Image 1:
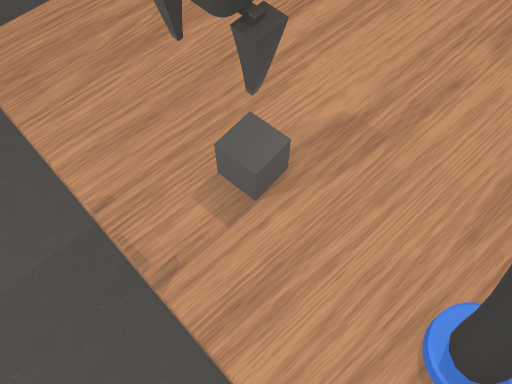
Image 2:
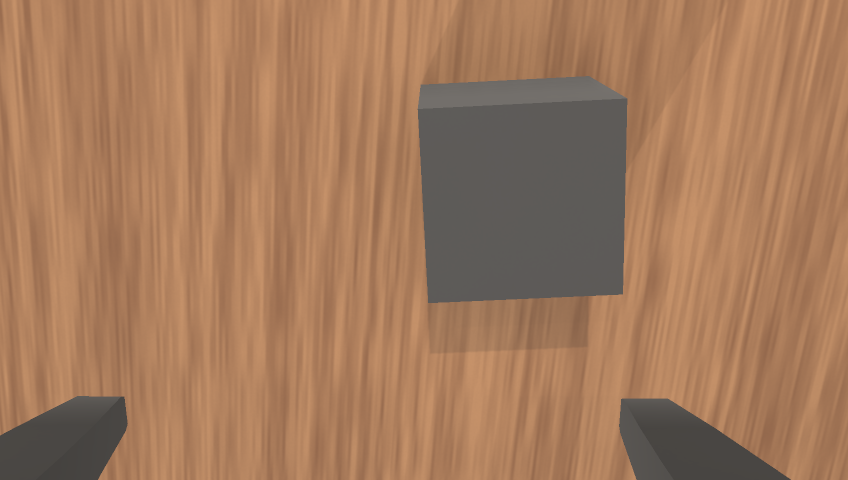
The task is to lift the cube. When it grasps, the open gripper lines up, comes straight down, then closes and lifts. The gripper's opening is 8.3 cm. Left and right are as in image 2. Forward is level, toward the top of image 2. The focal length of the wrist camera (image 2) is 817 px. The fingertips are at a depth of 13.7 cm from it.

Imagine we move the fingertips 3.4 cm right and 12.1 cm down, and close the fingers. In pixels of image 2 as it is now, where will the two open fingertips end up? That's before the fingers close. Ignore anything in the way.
[375, 215] and [645, 216]

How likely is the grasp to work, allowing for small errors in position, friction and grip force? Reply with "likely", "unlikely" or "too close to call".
likely

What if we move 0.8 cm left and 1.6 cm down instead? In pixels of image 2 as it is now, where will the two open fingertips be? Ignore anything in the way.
[113, 368] and [558, 370]

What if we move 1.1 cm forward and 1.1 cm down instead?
[142, 323] and [610, 325]
